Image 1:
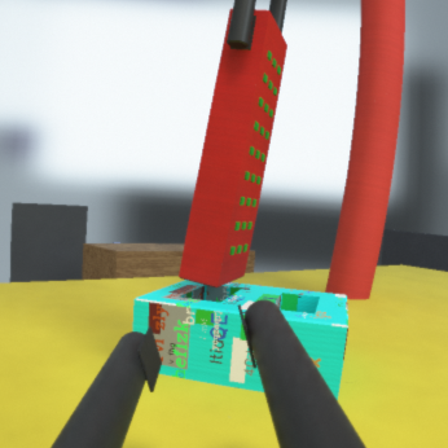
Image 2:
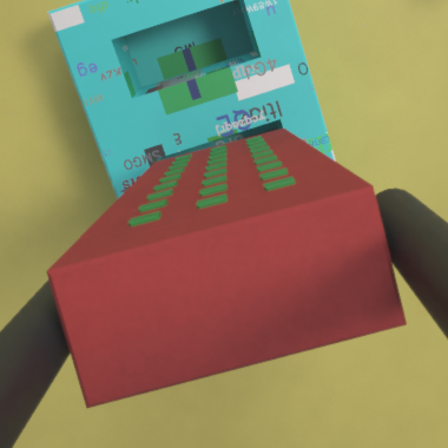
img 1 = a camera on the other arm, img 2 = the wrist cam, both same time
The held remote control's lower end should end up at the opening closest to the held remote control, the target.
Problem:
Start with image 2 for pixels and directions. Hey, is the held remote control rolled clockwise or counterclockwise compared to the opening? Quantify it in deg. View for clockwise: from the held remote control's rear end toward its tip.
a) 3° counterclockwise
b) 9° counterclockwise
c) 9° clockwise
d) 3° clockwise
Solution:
d

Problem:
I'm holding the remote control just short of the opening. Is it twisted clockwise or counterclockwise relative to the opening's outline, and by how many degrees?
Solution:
Clockwise, 3 degrees.

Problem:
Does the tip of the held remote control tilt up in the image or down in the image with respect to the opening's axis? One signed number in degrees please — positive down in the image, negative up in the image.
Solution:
7

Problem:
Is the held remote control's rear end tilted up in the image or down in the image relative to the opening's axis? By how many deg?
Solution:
up, 7°

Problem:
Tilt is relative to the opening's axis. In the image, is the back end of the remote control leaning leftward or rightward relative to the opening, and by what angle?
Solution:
Leftward, 2°

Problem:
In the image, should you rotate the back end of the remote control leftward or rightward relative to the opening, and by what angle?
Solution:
Rightward, 2°

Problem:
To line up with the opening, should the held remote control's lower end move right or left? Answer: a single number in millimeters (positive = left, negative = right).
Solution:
0.1

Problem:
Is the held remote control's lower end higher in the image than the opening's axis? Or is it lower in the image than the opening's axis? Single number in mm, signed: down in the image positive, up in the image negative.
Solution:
0.2
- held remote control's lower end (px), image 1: (213, 277)
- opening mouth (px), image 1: (213, 292)
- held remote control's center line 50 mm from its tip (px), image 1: (232, 180)
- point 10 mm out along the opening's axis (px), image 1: (214, 273)
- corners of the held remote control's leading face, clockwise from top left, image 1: (180, 278), (211, 269), (242, 276), (216, 288)
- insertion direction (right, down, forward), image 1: [-0.07, 0.99, 0.10]
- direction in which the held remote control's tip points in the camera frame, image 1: [-0.18, 0.97, 0.15]
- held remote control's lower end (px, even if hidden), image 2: (226, 172)
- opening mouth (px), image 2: (226, 167)
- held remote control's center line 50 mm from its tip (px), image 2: (227, 197)
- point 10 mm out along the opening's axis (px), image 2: (227, 174)
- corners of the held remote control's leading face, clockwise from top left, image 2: (157, 163), (282, 130), (296, 182), (171, 215)
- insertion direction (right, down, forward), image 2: [-0.05, -0.21, 0.98]
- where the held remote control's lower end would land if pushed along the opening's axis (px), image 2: (226, 167)
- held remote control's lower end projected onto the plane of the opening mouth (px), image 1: (212, 292)

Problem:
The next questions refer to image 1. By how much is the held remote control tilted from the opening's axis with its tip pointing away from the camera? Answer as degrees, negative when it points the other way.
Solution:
3

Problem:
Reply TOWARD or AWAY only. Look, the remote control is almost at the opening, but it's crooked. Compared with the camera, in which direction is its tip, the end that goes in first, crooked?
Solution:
AWAY
